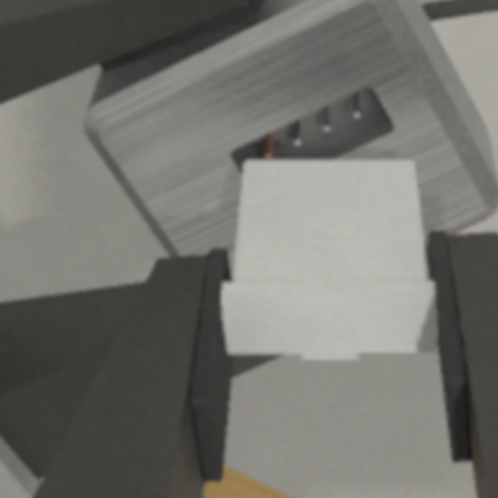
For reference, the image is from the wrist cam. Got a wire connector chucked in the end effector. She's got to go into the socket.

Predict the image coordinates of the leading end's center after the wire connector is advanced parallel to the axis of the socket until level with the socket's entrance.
(329, 133)
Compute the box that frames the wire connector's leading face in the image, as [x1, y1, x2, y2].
[243, 158, 414, 208]
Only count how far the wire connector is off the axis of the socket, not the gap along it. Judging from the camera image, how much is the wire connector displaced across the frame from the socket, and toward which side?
2 mm toward the right
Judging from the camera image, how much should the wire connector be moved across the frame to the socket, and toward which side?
2 mm toward the left
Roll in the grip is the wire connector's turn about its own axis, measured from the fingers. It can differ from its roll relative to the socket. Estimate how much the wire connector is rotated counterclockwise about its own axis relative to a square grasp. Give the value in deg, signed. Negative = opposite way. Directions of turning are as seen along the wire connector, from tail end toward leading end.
-5
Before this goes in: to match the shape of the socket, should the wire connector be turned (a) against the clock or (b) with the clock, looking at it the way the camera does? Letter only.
a
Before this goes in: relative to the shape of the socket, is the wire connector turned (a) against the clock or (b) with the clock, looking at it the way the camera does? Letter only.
b
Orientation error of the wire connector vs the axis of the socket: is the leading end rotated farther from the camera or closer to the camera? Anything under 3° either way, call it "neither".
neither
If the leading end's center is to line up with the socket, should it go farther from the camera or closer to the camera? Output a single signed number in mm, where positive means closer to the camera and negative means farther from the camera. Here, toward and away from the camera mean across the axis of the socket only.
-1
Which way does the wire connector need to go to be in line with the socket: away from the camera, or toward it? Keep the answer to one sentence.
It needs to go away from the camera.
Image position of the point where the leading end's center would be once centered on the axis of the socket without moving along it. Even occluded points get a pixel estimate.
(311, 192)
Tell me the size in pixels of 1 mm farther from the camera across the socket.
7.0
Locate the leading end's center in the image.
(329, 183)
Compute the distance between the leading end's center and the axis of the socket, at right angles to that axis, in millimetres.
2 mm
